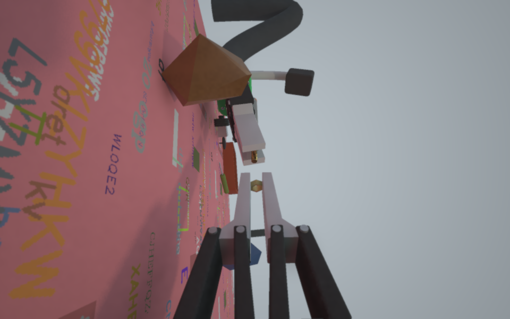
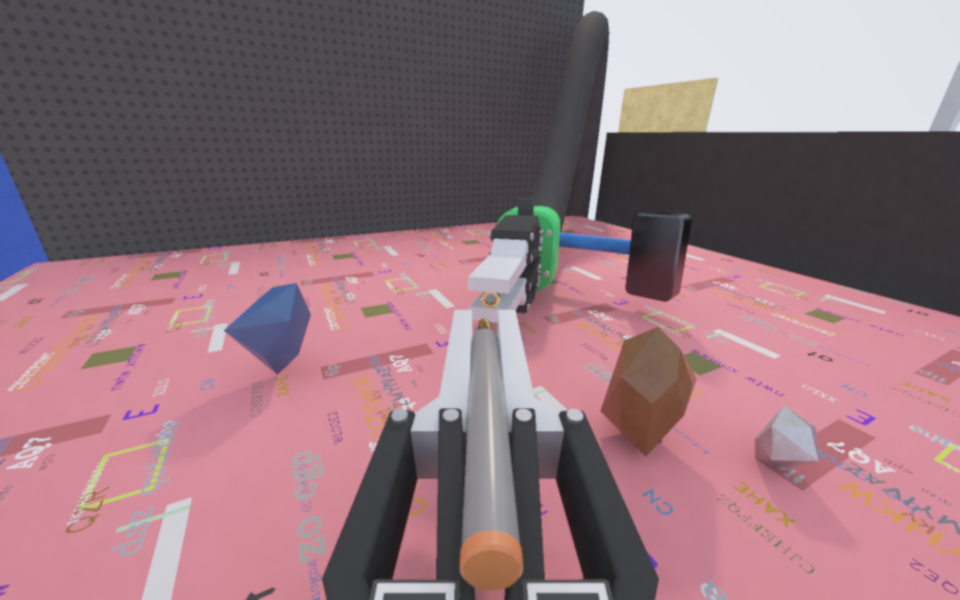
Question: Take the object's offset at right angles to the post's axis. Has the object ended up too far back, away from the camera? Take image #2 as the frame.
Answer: No

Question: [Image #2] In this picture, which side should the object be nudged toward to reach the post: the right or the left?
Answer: It should be nudged toward the left.

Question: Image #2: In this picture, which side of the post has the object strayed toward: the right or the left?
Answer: It has strayed toward the right.
